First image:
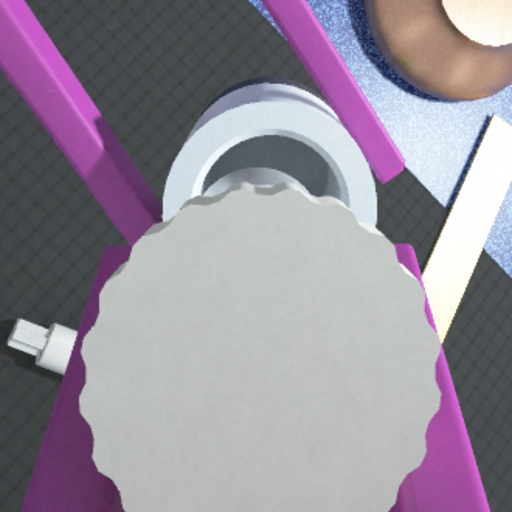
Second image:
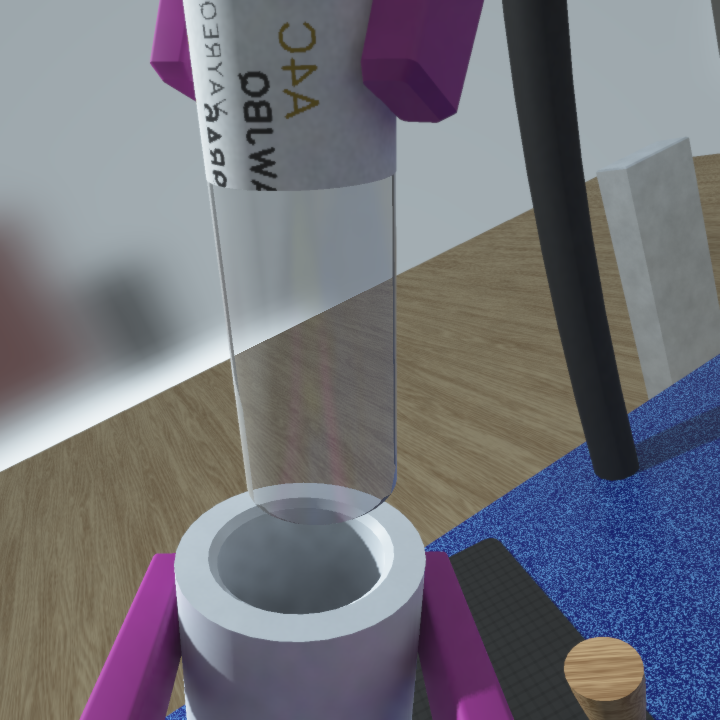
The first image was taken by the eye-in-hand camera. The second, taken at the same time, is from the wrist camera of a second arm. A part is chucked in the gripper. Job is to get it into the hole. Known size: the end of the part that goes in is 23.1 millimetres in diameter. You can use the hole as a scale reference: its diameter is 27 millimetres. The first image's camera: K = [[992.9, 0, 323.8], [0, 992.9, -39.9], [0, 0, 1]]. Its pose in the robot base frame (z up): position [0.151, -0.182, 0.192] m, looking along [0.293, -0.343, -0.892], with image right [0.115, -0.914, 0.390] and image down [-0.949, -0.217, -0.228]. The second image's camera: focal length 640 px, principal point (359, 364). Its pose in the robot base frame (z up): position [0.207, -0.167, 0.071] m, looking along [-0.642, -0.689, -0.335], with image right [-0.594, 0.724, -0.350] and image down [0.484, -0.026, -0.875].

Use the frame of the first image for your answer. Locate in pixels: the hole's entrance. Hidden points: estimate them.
(270, 209)
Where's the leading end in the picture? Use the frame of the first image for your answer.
(256, 234)
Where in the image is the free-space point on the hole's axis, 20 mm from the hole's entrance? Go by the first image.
(271, 233)
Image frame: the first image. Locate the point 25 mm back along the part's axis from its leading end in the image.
(257, 254)
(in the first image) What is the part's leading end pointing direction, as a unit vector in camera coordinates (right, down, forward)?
[-0.07, 0.15, 0.99]
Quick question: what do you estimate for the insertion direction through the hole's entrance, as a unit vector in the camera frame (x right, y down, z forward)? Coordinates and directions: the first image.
[-0.06, 0.04, 1.00]
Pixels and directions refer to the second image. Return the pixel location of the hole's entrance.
(302, 548)
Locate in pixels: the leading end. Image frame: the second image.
(322, 480)
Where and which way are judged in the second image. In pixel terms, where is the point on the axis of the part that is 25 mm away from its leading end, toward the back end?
(312, 332)
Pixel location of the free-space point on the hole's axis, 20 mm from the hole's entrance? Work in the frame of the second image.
(302, 437)
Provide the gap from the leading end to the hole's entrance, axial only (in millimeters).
12 mm
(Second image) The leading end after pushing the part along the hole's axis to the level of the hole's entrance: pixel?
(321, 547)
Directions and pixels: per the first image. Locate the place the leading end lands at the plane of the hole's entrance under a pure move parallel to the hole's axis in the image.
(256, 219)
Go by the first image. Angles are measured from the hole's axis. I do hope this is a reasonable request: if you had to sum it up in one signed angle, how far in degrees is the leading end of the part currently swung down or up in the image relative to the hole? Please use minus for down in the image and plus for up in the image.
-6°
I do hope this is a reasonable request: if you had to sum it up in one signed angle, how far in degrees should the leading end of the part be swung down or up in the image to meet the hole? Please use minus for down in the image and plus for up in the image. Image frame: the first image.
+6°
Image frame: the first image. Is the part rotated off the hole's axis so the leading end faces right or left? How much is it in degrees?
left, 1 degree
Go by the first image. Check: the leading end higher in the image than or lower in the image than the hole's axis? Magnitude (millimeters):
lower, 2 mm
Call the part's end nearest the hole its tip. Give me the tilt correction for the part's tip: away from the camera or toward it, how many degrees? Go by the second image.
Toward the camera, 5°
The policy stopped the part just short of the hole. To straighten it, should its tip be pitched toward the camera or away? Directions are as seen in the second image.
Its tip should be pitched toward the camera.
